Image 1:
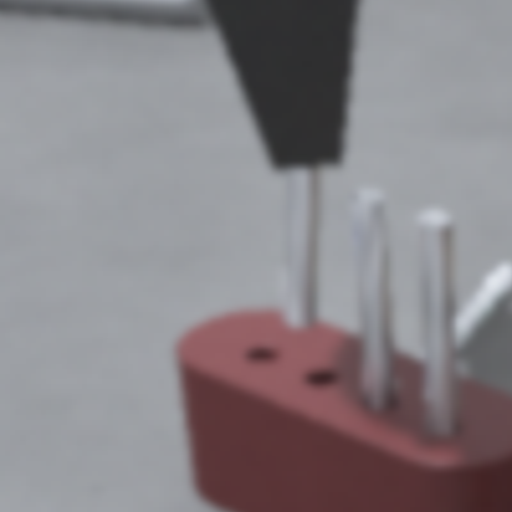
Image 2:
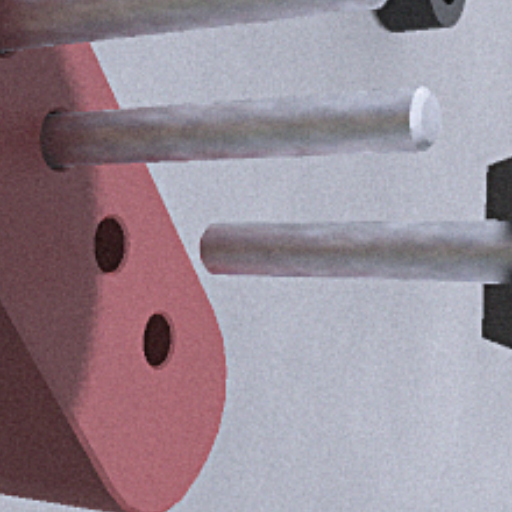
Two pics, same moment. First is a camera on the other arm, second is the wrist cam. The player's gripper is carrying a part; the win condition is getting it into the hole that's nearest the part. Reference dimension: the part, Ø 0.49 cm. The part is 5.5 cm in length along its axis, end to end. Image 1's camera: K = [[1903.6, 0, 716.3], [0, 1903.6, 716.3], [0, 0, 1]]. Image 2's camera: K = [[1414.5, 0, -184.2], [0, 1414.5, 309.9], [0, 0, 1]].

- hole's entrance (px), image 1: [321, 377]
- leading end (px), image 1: [300, 324]
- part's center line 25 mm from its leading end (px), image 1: [303, 170]
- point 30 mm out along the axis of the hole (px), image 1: [305, 197]
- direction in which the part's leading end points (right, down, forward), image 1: [-0.15, 0.81, 0.57]
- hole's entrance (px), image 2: [112, 244]
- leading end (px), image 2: [210, 248]
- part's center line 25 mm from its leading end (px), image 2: [473, 251]
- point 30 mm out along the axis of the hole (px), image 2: [422, 247]
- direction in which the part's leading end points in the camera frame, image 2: [-0.62, -0.04, 0.78]
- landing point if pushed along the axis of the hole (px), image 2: [126, 247]
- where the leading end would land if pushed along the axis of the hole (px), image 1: [304, 377]
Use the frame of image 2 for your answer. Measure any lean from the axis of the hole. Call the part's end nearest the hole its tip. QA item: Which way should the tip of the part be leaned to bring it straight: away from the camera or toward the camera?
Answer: The tip should be leaned 6° toward the camera.
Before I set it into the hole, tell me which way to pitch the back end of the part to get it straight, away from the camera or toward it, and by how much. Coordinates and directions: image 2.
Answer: Away from the camera by 6°
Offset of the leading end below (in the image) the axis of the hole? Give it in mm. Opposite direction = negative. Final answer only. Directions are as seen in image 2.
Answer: 0
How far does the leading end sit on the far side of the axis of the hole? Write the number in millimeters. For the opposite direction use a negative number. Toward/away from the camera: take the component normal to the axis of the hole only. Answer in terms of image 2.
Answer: 3
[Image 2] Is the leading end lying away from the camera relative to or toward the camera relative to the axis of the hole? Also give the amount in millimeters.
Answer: away, 3 mm
